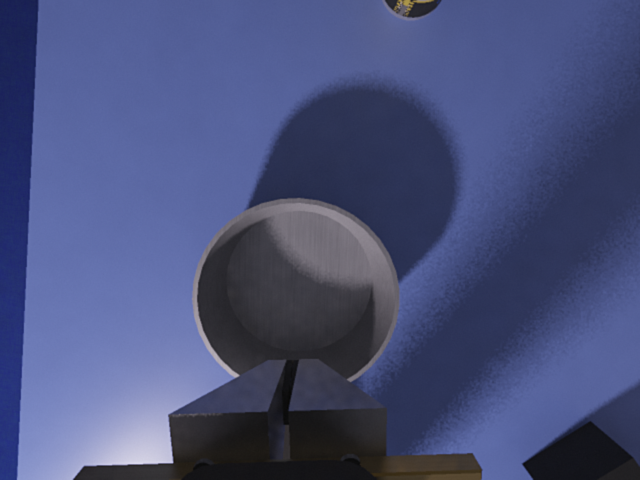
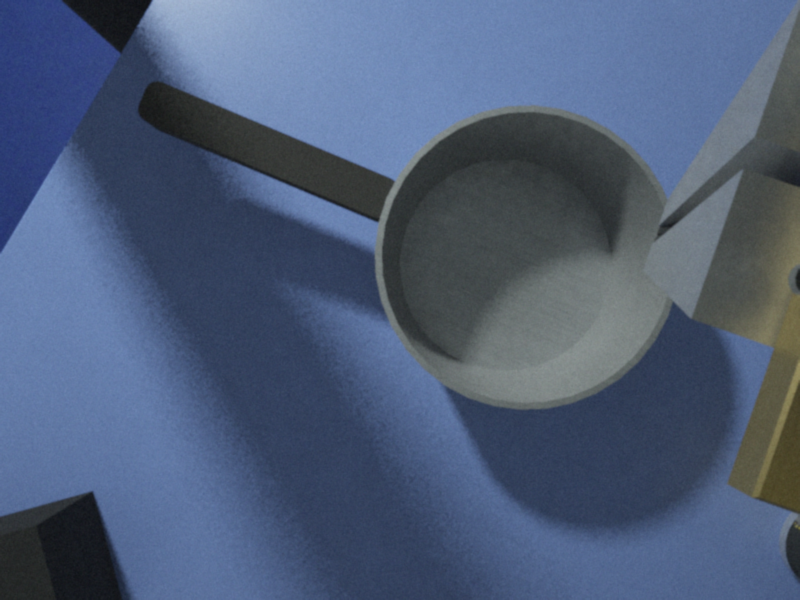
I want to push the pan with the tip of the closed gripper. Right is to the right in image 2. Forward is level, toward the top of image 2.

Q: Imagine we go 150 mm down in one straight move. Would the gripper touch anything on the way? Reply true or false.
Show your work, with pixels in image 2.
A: Path of the gripper's tip: [679, 244] to [527, 276]
Height above the table: 172 mm to 22 mm
Nothing is in the way.
Answer: false
